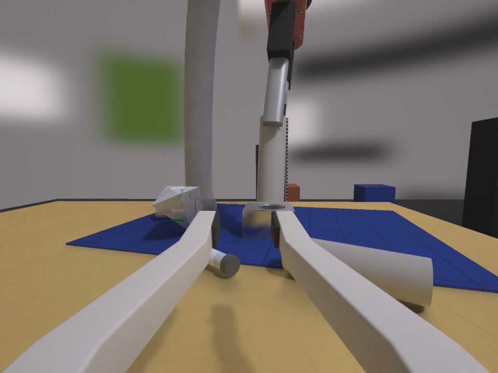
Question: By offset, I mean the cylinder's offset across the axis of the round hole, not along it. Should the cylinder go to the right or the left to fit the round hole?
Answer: It should go to the right.
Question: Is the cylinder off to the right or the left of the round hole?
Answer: It's off to the left.
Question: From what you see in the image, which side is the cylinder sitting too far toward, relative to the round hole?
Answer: The left
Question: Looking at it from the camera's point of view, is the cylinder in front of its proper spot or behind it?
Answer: front
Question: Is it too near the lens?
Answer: Yes
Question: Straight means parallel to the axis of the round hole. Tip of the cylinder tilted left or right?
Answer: Left
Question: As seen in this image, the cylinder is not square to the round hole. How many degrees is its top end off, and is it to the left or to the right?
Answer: 2 degrees, to the right
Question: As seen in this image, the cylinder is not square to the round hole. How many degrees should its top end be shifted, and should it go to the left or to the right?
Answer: 2 degrees, to the left
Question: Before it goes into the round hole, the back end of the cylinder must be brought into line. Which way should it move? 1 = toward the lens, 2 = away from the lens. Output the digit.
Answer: 1
